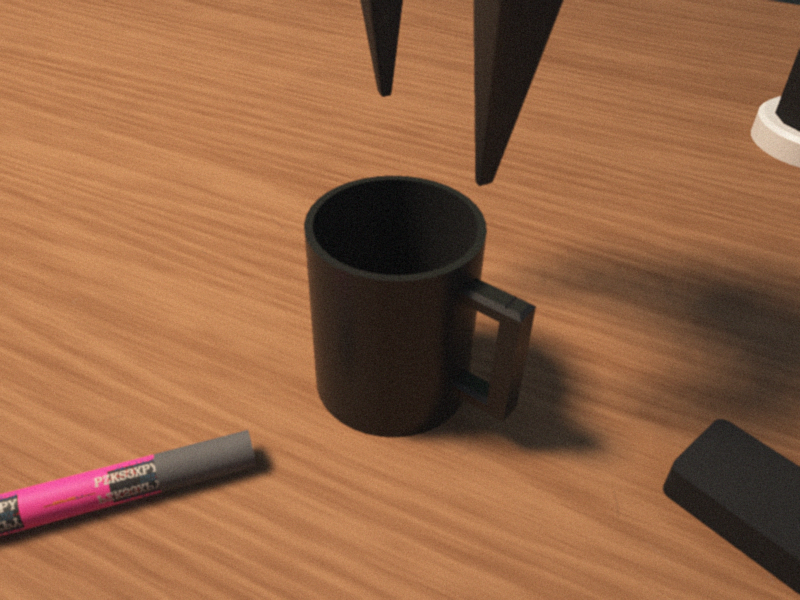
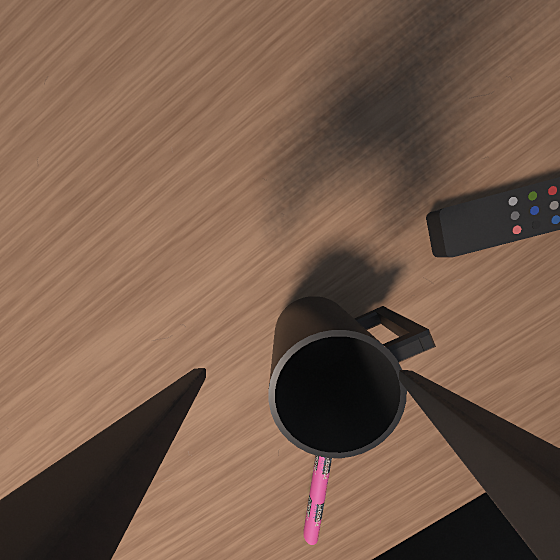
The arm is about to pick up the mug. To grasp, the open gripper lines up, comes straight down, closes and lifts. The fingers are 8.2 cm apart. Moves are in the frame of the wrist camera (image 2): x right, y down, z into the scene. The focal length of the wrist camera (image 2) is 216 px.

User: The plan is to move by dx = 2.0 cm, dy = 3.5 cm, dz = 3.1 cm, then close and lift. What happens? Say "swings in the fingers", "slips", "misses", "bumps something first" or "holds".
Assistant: holds
